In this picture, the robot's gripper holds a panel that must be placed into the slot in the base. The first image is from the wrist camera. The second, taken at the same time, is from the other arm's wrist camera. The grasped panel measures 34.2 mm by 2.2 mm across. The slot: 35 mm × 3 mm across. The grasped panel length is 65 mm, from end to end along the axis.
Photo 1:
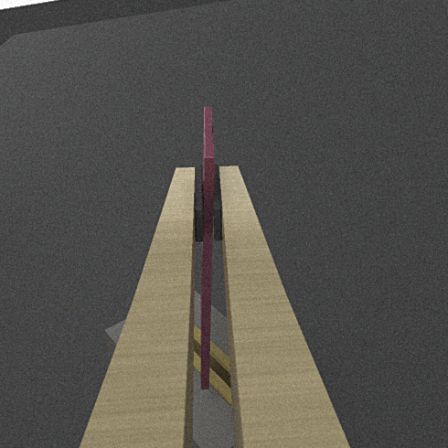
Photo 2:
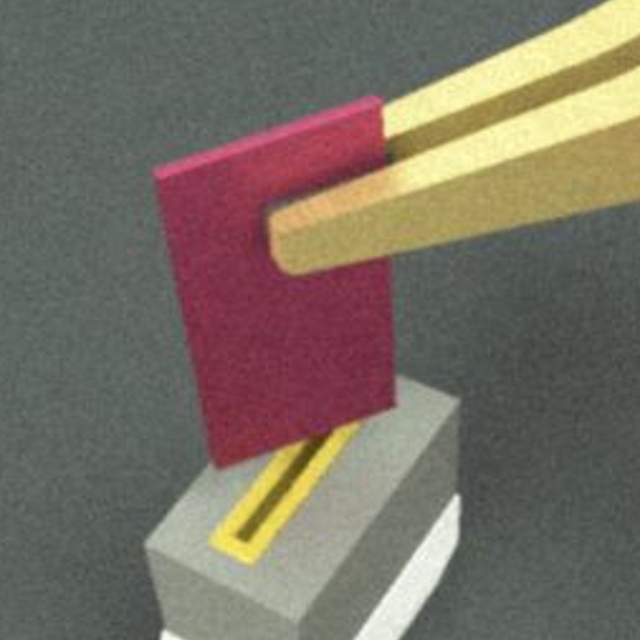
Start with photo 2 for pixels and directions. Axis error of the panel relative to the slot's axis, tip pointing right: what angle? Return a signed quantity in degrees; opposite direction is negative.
1
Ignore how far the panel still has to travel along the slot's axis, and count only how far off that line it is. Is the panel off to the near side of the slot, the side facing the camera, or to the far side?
far
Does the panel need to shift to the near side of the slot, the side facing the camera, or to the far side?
near
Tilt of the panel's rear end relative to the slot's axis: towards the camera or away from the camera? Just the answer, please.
away
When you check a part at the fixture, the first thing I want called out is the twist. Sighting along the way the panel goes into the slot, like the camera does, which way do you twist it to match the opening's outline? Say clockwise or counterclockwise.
counterclockwise
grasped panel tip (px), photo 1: [204, 340]
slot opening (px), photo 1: [199, 348]
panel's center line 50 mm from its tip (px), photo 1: [207, 183]
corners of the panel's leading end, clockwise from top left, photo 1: [200, 299], [207, 299], [209, 389], [200, 390]
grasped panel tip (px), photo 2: [305, 436]
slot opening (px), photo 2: [293, 469]
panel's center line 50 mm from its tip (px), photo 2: [278, 217]
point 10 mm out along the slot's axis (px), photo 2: [290, 434]
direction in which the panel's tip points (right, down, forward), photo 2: [0.16, 0.62, 0.77]
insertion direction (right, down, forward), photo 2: [0.14, 0.59, 0.79]
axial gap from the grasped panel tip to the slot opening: 6.0 mm
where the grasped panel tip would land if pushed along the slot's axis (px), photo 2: [306, 457]
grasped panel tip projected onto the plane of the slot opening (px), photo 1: [205, 356]
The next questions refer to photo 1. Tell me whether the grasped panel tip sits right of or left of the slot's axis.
right
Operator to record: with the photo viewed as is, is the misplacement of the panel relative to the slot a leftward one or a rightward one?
Rightward
